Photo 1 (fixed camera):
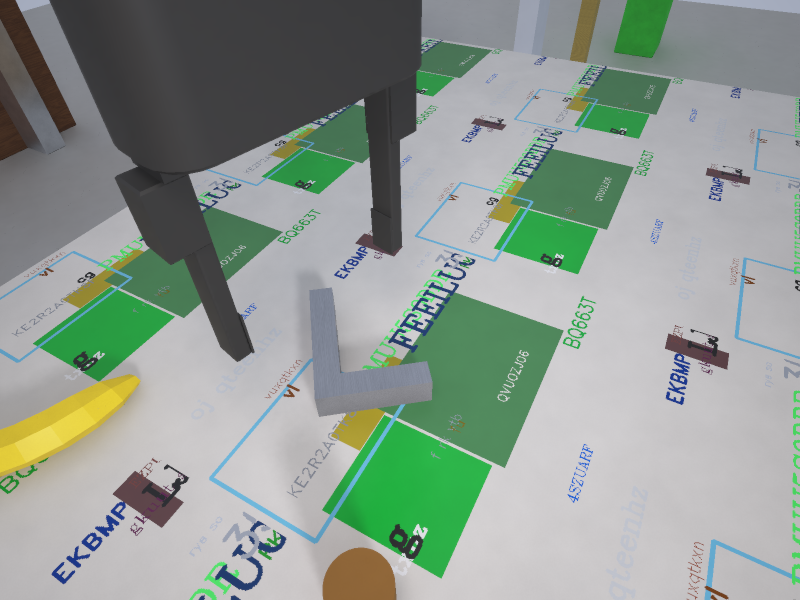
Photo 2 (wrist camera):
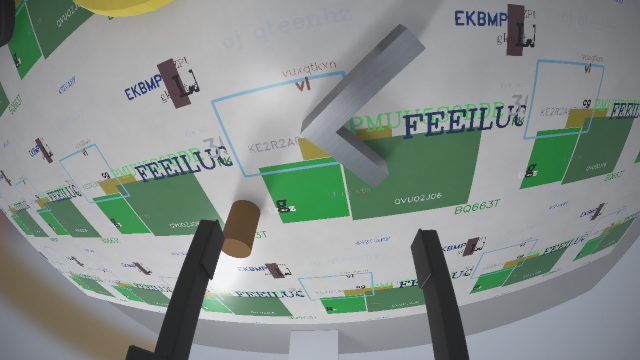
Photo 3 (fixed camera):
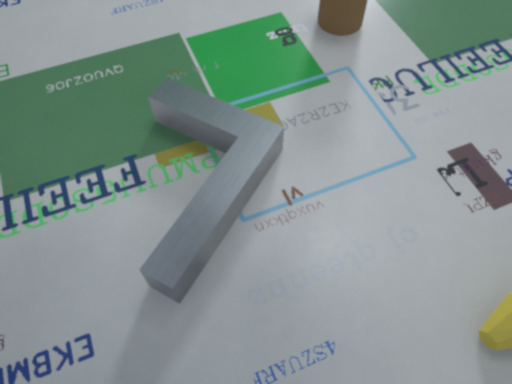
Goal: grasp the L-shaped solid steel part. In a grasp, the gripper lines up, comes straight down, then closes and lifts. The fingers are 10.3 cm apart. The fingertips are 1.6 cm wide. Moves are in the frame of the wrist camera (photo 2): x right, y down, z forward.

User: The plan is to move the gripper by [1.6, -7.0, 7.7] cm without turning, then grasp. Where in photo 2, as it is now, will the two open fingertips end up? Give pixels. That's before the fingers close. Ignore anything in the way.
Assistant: [274, 126] and [399, 132]

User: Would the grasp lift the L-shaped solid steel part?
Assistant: Yes.
